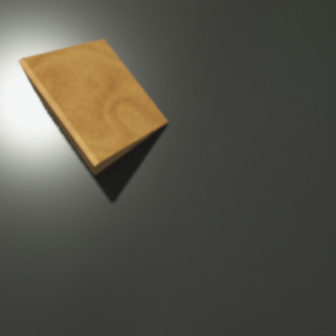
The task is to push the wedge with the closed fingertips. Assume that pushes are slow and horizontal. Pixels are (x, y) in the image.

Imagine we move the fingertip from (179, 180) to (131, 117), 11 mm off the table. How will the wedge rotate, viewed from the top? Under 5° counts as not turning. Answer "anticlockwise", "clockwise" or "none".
anticlockwise
